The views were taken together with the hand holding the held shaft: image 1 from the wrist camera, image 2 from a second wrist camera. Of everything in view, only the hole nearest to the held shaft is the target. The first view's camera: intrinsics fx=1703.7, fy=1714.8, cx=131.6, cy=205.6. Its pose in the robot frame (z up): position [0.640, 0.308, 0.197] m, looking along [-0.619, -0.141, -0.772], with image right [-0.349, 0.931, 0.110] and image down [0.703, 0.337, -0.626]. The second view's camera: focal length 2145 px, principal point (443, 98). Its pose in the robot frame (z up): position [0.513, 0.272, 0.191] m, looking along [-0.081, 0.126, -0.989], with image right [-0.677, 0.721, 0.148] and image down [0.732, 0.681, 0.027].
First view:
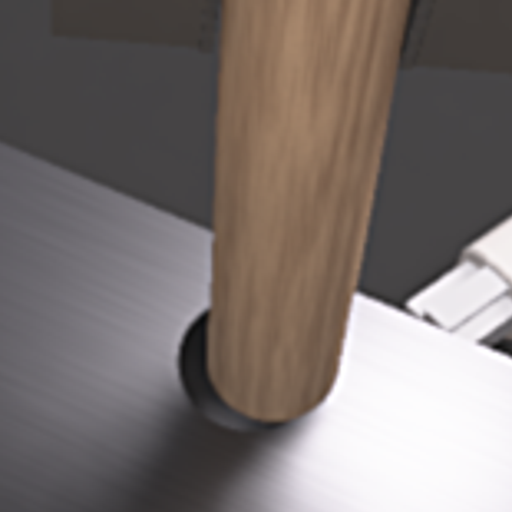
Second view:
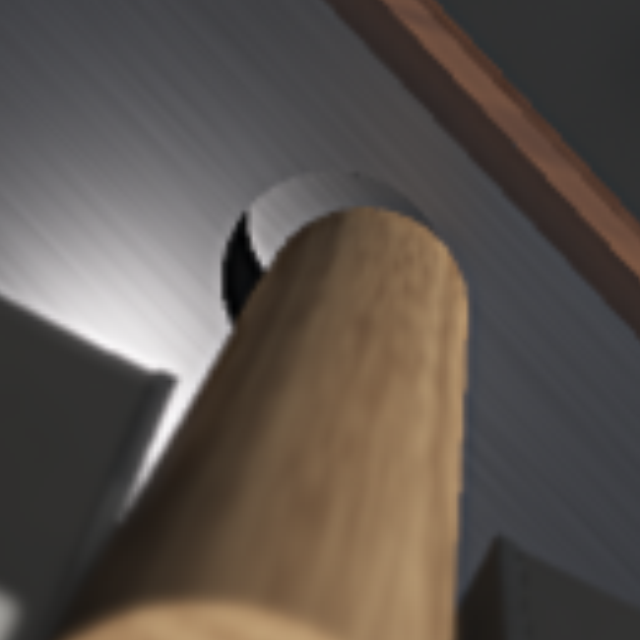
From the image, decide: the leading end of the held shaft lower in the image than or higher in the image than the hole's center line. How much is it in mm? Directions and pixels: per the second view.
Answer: lower, 1.7 mm
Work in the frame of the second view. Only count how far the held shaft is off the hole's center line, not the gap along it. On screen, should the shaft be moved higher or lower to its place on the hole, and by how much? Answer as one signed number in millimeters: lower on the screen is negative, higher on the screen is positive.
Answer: +1.7 mm
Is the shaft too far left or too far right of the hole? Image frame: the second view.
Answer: right
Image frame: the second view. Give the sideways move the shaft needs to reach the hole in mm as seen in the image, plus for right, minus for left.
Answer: -2.4 mm
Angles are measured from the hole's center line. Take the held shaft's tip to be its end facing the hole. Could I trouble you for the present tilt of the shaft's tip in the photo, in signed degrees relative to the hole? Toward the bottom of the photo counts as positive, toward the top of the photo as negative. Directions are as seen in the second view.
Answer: +4°
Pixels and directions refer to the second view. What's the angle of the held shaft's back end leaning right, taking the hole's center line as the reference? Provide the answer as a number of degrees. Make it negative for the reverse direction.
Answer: -1
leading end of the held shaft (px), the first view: (273, 360)
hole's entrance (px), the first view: (248, 362)
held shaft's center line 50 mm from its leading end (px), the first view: (299, 134)
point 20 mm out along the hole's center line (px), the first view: (263, 294)
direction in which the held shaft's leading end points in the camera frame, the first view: [0.02, 0.52, 0.85]
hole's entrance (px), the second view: (334, 281)
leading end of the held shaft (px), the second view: (363, 310)
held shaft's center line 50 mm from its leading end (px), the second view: (311, 485)
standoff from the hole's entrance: 2.5 mm
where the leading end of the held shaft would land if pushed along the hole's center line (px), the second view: (364, 302)
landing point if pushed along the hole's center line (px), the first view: (271, 368)
